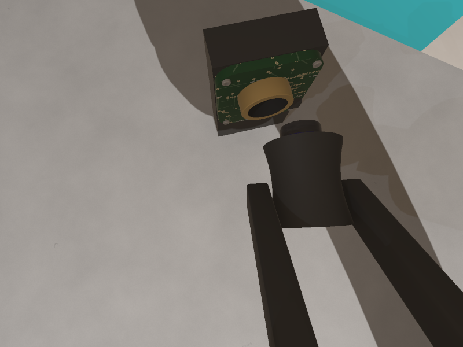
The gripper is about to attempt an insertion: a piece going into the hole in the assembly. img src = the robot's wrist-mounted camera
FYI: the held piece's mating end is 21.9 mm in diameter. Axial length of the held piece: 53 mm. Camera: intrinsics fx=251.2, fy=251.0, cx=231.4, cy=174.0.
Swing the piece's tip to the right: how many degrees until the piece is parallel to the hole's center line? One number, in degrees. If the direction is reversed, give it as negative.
-10

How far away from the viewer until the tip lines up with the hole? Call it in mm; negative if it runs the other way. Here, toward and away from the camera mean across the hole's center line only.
10.7

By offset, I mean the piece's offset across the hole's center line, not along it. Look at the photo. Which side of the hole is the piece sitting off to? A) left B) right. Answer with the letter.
B

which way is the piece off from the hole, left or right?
right
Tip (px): (299, 127)
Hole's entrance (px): (267, 108)
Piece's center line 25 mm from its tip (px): (304, 172)
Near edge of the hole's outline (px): (264, 101)
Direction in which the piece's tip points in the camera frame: [-0.05, -0.98, 0.17]
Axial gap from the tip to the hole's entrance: 20.2 mm
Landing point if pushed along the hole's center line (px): (290, 93)
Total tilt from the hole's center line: 10°
